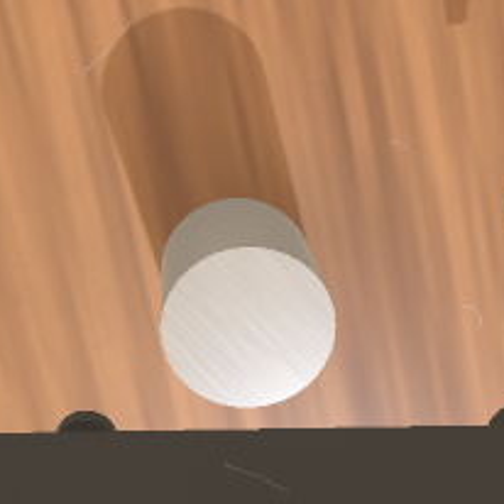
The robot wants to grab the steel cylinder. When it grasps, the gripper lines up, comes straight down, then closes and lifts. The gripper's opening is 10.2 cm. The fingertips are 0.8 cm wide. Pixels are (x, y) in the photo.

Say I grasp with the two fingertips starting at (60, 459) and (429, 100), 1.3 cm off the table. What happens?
It's held firmly, and lifts cleanly.
